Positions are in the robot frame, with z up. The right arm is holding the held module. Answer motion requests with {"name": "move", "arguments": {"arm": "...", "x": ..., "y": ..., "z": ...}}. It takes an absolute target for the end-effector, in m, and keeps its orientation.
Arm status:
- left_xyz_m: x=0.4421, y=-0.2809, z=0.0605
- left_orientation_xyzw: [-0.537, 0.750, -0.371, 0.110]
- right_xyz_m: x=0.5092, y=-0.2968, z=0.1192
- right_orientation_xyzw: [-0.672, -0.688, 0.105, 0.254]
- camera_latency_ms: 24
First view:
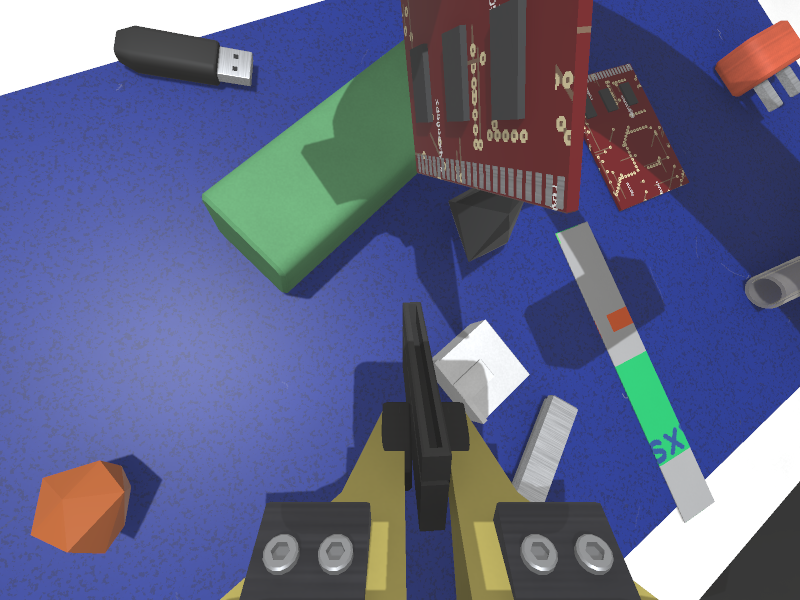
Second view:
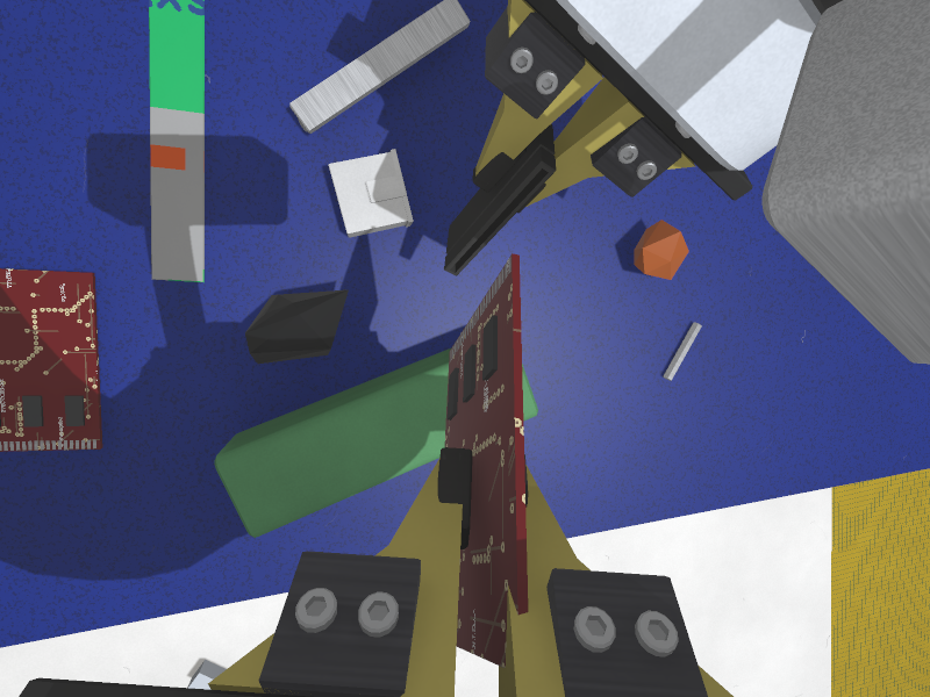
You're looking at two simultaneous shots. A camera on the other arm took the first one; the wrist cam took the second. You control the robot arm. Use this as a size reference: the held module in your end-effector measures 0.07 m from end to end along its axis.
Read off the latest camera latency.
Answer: 24 ms
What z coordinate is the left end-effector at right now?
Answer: 0.0605
